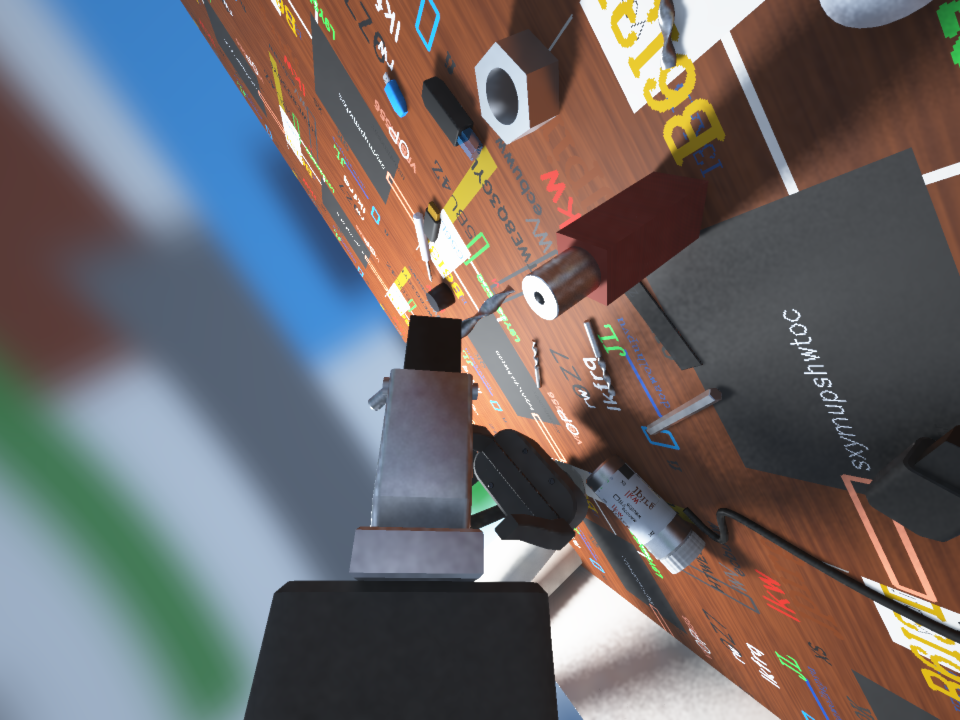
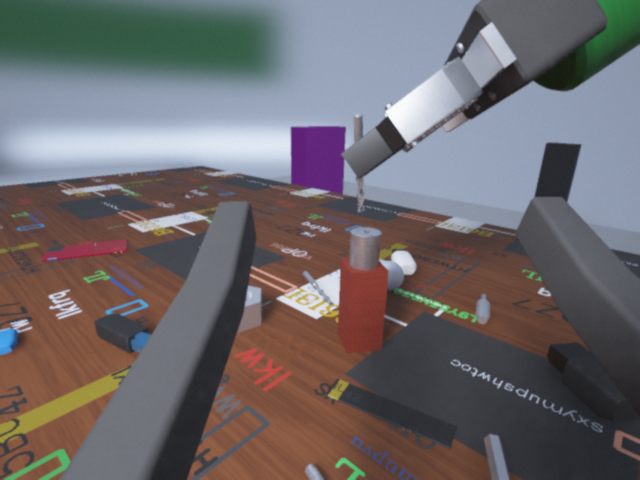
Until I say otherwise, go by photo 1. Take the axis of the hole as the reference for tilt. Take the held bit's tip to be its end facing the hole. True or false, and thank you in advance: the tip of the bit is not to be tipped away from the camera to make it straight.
False

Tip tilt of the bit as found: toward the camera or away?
As found, the tip is tilted 20° toward the camera.

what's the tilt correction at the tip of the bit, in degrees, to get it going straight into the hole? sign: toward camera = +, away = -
-20°

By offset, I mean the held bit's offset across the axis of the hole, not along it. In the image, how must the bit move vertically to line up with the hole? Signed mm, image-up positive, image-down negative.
-8.7 mm

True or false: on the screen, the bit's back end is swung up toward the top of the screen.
False

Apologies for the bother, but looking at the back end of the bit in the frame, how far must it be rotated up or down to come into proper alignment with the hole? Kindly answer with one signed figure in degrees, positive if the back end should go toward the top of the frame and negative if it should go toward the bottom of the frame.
+6°

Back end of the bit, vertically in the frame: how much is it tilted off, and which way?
6°, down

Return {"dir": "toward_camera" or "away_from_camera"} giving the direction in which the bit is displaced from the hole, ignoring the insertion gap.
{"dir": "toward_camera"}

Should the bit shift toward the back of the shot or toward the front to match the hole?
Toward the back
